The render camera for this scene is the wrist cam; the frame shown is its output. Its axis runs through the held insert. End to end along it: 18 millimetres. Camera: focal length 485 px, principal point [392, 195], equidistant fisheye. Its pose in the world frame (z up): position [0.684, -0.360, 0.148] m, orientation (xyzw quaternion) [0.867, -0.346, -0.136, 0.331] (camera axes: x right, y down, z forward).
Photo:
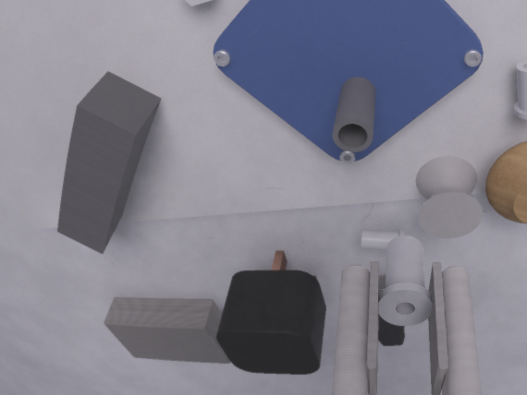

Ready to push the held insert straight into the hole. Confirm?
No. Tilt the held insert's tail end 6 degrees away from the viewer, pivoting on its leading end. Shift the held insert 14.8 mm to the left. Then push it straight in.
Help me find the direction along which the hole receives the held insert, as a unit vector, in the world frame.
[0.00, 0.00, -1.00]
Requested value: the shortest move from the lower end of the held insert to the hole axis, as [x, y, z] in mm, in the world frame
[-10.1, 10.9, 0.0]
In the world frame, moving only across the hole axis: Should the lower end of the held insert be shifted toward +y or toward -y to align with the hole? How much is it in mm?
+y, 10.9 mm
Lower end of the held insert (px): [404, 249]
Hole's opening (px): [352, 136]
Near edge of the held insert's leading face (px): [406, 235]
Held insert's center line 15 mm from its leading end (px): [405, 298]
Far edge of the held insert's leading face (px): [403, 262]
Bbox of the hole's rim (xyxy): [338, 123, 367, 147]
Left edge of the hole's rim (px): [338, 135]
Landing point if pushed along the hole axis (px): [403, 138]
